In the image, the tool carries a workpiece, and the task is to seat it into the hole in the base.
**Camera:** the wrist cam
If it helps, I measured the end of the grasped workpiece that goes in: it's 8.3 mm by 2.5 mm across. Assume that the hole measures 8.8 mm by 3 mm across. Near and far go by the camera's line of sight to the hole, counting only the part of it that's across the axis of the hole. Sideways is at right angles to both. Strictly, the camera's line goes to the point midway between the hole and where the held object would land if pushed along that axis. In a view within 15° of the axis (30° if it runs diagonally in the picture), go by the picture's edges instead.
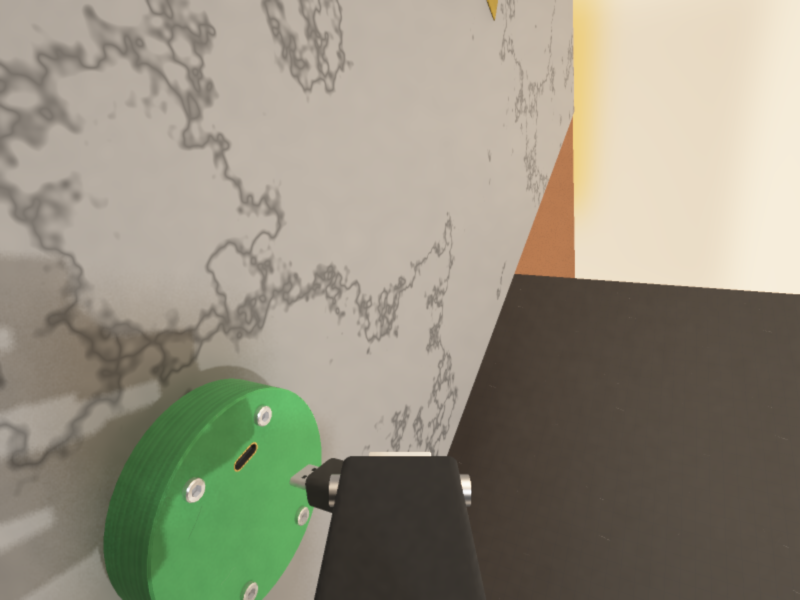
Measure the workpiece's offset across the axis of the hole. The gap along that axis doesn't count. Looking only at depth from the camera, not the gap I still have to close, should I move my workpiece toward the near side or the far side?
Toward the far side.
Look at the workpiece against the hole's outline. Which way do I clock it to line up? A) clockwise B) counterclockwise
B
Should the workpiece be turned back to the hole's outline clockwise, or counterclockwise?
counterclockwise
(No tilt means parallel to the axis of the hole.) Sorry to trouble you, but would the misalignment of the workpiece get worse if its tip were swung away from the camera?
Yes
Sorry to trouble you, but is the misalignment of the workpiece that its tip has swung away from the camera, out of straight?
Yes
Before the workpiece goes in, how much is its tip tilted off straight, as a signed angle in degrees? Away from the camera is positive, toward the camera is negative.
+6°
